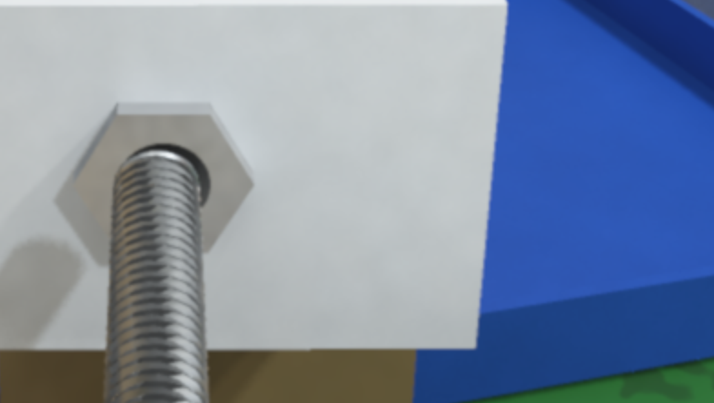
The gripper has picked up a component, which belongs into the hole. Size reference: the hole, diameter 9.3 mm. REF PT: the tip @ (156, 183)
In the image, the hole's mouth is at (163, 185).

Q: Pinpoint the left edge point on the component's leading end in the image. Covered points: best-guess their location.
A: (113, 183)
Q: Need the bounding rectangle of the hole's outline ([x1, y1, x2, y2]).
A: [116, 143, 210, 225]
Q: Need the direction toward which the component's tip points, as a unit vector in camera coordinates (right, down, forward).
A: [0.00, -0.51, 0.86]
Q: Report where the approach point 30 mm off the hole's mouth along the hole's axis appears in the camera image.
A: (165, 370)
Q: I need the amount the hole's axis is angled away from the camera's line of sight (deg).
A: 29
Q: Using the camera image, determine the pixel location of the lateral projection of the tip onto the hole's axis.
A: (164, 240)
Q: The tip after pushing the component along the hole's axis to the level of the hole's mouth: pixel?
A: (156, 131)
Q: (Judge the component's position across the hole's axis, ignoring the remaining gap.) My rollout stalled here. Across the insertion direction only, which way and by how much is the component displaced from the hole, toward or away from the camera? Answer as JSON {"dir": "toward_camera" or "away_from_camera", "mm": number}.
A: {"dir": "toward_camera", "mm": 5.9}
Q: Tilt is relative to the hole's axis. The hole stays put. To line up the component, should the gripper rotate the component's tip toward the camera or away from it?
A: Rotate the tip 8° away from the camera.
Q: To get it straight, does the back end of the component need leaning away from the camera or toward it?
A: Toward the camera
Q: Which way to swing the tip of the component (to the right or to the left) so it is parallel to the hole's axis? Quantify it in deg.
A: 0°
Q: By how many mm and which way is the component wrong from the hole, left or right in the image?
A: 0.7 mm left
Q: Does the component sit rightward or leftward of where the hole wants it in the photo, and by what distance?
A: Leftward, 0.7 mm
